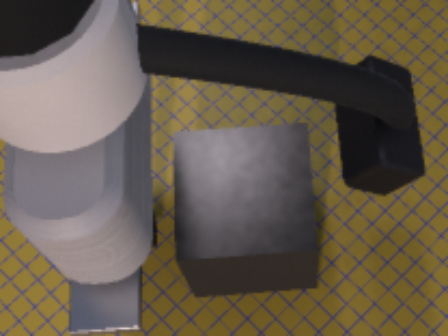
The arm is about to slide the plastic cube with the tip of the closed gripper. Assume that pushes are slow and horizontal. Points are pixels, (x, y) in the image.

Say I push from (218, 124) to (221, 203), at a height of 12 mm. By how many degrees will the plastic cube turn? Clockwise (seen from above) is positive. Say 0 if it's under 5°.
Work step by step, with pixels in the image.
In the image, it goes mostly down.
The center of mass is at (248, 213). Projected to the push's height, it's at (251, 226).
The push's line passes left of the center of mass.
Pushing down, left of the center of mass, turns it counterclockwise.
Answer: -24
